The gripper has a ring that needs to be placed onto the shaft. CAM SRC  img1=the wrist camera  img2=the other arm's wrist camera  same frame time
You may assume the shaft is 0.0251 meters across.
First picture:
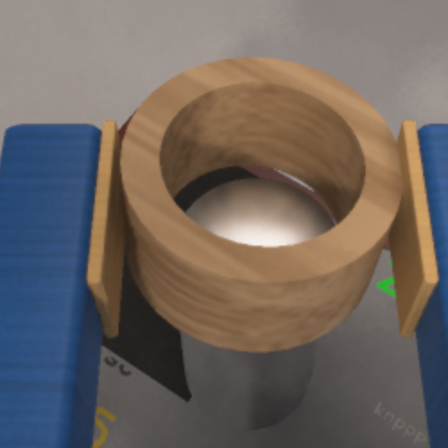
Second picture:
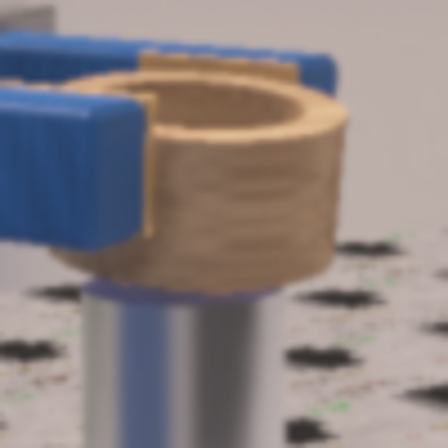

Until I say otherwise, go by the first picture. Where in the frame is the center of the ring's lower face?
(250, 237)
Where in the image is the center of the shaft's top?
(257, 251)
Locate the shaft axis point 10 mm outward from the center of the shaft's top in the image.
(260, 219)
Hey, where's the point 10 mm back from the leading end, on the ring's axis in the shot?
(257, 196)
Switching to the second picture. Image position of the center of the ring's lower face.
(188, 250)
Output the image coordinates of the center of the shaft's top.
(182, 285)
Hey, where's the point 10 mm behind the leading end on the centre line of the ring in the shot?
(193, 171)
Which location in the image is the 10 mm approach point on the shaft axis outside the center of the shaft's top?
(182, 205)
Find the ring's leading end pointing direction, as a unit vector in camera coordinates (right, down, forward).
[-0.02, 0.94, 0.35]
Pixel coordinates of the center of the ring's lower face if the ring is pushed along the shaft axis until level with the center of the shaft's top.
(188, 284)
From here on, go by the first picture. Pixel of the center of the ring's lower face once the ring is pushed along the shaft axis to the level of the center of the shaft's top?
(250, 250)
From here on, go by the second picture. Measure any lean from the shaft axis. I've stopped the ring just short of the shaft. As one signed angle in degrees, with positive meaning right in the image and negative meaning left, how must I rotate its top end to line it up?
-4°
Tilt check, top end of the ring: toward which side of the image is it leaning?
Right
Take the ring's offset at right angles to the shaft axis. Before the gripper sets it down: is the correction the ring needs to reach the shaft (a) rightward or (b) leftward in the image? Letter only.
b
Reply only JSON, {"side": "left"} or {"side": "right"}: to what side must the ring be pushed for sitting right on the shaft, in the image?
{"side": "left"}
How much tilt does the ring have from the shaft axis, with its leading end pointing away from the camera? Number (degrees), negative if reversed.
6
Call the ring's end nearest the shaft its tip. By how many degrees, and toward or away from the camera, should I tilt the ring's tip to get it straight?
6 degrees, toward the camera.
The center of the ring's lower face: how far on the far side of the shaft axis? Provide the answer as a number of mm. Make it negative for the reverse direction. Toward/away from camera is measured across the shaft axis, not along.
1
